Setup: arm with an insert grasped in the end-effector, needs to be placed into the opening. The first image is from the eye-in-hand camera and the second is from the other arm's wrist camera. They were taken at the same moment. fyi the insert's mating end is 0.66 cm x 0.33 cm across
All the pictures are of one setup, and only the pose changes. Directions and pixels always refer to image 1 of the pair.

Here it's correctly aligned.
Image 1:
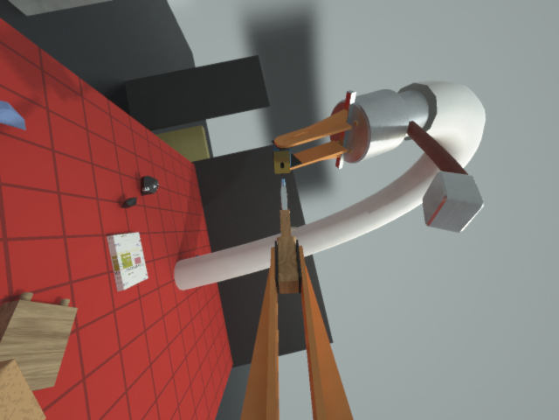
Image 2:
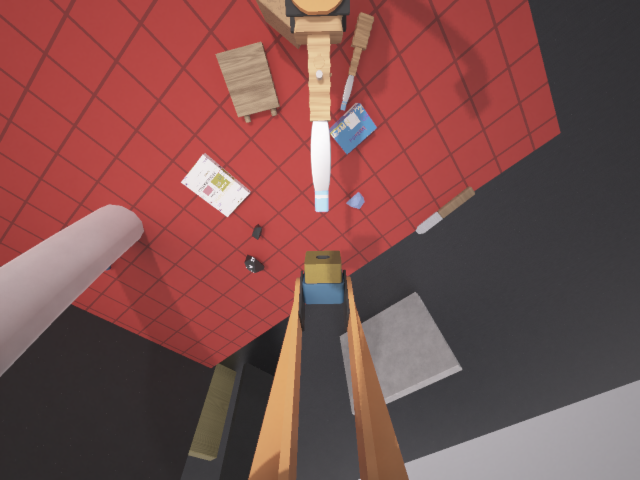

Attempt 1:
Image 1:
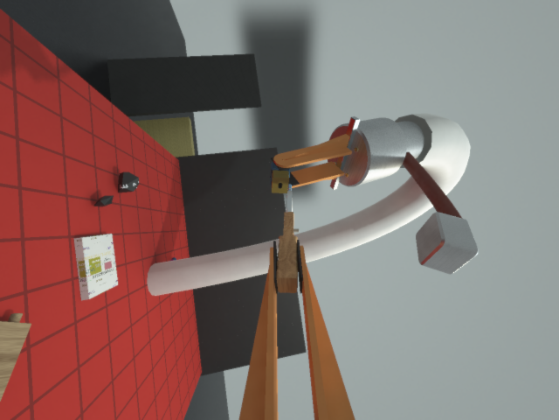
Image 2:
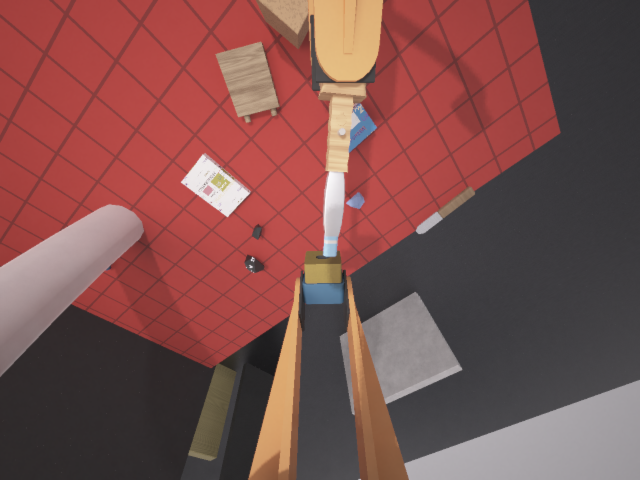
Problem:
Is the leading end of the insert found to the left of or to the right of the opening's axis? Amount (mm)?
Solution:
Right, 9.1 mm
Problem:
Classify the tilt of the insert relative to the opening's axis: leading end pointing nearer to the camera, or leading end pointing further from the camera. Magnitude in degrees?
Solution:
Further, 5°
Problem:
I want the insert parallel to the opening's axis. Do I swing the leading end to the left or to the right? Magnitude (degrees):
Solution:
Left, 4°
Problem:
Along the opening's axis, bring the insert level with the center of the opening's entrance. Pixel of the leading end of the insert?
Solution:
[289, 183]
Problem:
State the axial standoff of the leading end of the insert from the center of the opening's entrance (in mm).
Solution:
5.3 mm

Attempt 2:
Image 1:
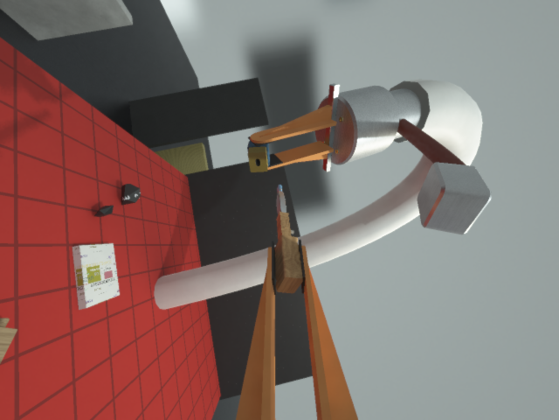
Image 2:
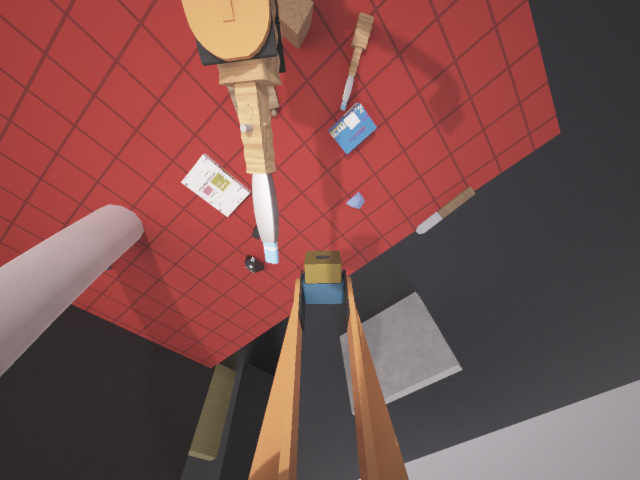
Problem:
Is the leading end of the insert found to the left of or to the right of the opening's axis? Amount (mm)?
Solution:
Right, 20.2 mm
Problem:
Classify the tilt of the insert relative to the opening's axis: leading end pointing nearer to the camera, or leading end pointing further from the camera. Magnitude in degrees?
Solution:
0°
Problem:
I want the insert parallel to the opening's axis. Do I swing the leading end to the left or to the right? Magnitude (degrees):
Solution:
Right, 3°
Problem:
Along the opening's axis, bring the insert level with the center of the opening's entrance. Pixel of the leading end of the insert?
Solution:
[279, 183]
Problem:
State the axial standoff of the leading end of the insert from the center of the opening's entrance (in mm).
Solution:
7.1 mm

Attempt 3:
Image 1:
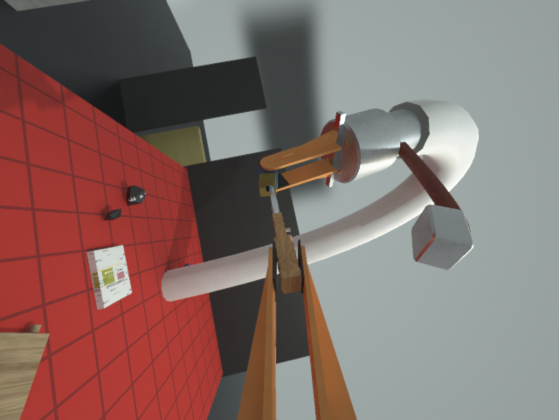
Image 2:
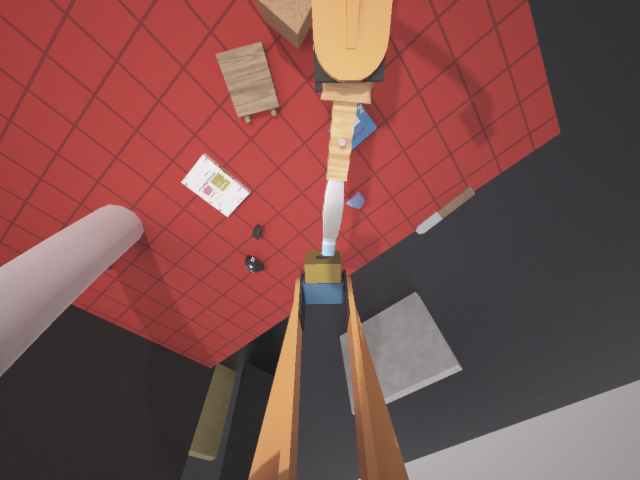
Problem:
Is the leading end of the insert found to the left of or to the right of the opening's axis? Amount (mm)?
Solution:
Right, 3.2 mm
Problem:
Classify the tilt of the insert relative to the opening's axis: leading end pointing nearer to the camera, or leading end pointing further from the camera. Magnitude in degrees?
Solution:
Further, 6°
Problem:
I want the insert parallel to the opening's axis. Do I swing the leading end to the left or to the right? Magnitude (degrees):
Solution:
Right, 7°
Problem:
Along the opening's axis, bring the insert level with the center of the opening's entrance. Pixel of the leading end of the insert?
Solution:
[271, 186]
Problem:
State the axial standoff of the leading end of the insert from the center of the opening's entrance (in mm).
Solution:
3.3 mm

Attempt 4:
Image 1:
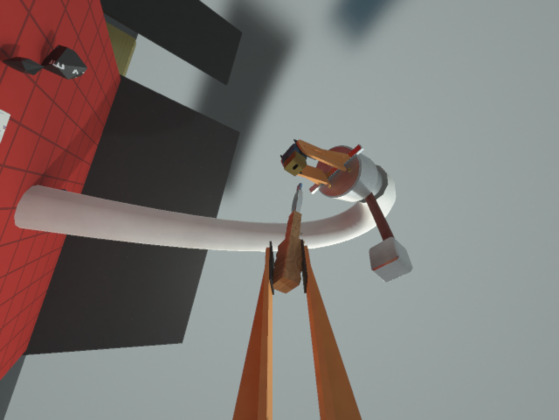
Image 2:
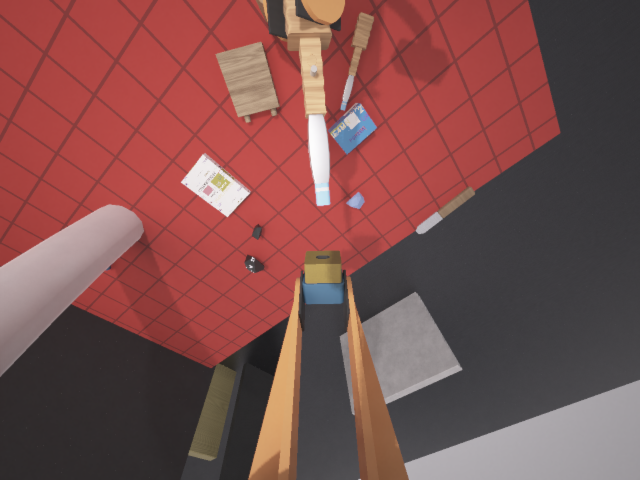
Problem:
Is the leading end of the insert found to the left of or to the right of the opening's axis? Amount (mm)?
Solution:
Right, 1.8 mm
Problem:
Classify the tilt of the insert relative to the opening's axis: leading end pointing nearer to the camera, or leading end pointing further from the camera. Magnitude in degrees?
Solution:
Further, 5°
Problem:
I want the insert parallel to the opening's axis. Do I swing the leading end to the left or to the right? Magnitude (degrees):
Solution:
Left, 10°
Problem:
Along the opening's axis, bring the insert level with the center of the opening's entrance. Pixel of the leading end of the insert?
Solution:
[297, 167]
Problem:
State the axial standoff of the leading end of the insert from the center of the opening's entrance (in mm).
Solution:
29.0 mm

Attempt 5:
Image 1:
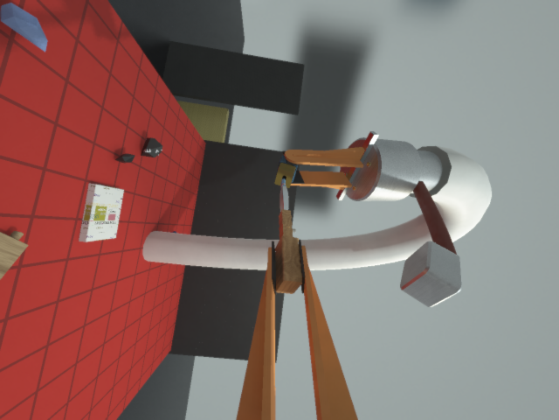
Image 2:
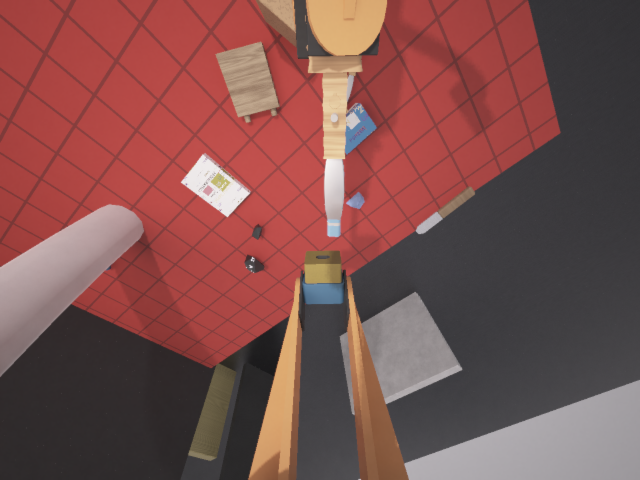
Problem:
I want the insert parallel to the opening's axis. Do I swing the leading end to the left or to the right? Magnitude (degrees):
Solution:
Right, 13°
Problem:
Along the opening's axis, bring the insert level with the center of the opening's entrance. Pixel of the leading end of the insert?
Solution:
[285, 173]
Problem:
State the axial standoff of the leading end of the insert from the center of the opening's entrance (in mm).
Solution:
12.7 mm
